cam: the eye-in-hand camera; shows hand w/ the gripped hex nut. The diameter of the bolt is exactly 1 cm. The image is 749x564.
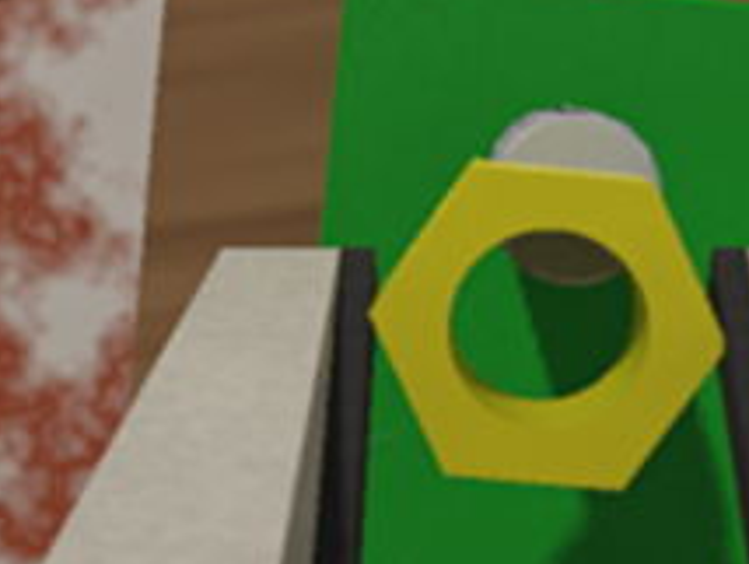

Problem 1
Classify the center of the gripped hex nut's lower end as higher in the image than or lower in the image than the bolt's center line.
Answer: lower
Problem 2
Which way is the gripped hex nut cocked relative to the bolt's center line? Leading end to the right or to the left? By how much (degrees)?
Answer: left, 0.6°
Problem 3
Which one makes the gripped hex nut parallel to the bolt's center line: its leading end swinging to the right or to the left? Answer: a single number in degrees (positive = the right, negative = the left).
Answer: 0.6
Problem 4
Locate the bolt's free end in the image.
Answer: (576, 199)
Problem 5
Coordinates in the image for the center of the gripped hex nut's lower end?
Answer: (542, 309)
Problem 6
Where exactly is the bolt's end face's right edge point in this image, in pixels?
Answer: (661, 199)
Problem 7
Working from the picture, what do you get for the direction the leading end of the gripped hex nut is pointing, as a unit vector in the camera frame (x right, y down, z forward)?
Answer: [0.00, -0.16, 0.99]
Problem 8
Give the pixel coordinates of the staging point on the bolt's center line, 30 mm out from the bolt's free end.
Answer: (611, 245)
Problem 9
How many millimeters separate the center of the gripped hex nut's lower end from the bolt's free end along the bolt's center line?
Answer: Unclear from nearly end-on: about 0 to 3 mm. A look from the side would settle it.
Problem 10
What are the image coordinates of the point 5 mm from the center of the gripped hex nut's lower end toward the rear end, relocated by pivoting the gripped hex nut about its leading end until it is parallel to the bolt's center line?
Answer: (545, 321)
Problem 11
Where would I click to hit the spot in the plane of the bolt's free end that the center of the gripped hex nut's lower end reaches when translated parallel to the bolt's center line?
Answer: (542, 309)
